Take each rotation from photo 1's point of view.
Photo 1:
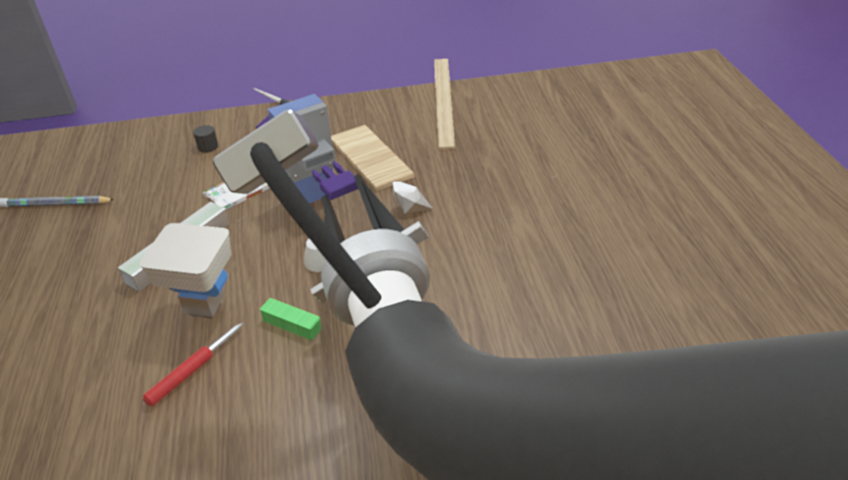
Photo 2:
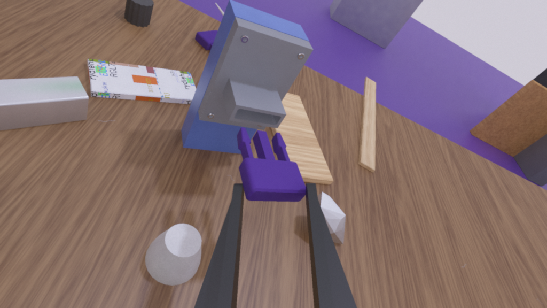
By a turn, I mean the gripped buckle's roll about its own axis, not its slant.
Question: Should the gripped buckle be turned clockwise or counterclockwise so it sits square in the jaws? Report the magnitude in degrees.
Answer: Counterclockwise, 27°
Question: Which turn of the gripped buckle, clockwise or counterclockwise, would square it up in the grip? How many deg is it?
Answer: Counterclockwise, 27°
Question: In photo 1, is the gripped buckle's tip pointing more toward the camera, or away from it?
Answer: Away
